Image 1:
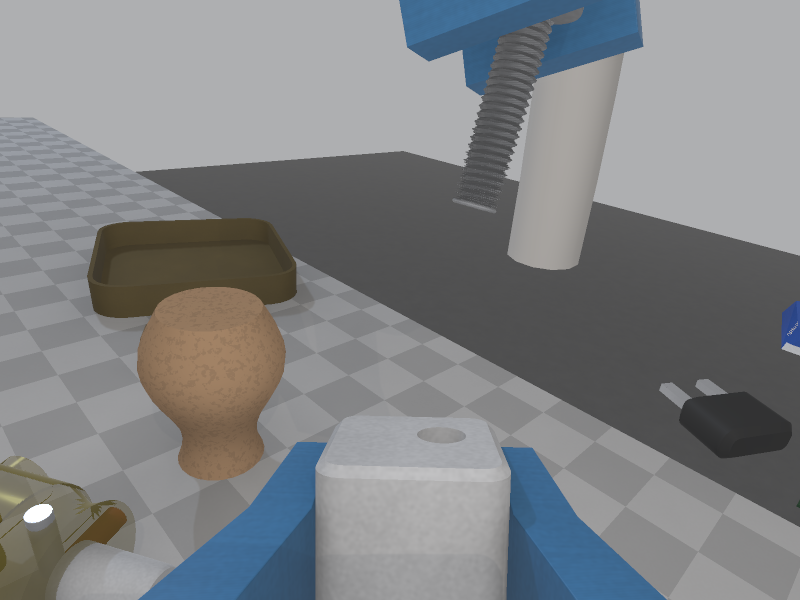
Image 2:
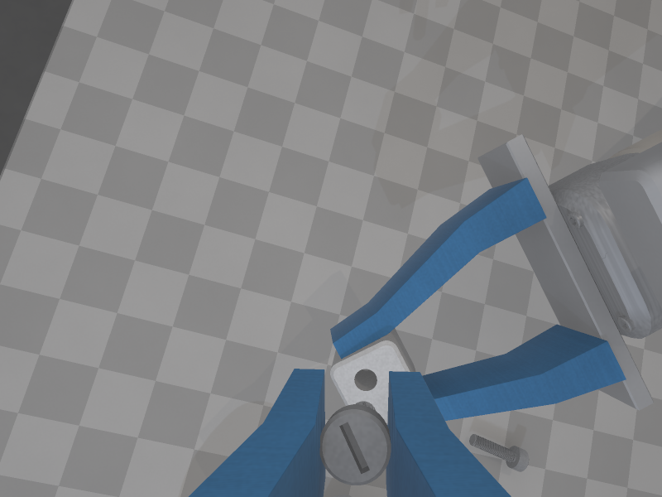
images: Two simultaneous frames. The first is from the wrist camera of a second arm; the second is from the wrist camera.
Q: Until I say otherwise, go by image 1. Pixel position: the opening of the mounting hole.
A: (441, 434)
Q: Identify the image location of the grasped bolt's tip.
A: (473, 207)
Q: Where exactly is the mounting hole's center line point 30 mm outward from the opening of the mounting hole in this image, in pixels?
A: (446, 211)
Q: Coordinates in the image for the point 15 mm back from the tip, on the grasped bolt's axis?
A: (509, 86)
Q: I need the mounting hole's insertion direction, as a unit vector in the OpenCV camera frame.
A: [-0.02, 0.99, 0.10]
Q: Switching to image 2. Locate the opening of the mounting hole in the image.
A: (365, 380)
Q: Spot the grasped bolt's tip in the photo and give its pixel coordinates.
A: (363, 414)
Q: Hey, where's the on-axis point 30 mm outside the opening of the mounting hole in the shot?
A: (364, 429)
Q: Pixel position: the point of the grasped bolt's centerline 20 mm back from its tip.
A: (358, 433)
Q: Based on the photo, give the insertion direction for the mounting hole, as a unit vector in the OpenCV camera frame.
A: [0.08, -0.10, 0.99]
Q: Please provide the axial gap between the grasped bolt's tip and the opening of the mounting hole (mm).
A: 30
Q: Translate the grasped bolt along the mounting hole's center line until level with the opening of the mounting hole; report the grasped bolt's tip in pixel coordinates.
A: (365, 367)
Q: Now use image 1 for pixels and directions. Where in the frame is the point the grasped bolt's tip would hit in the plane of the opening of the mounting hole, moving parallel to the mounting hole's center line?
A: (467, 439)
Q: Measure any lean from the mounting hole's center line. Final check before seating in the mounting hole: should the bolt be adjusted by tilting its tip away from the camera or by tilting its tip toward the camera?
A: It should be adjusted by tilting its tip 5° toward the camera.
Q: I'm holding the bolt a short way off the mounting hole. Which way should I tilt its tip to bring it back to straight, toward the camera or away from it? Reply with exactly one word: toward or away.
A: toward
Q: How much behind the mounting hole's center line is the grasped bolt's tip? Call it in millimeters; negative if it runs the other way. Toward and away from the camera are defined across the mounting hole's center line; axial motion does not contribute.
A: -1
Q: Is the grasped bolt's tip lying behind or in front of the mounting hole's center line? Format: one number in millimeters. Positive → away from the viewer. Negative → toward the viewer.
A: -1
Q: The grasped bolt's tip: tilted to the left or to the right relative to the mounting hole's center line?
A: Left
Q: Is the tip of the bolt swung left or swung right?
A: It's swung left.
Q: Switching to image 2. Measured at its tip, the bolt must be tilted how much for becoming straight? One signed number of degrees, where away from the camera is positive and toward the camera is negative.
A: -16°
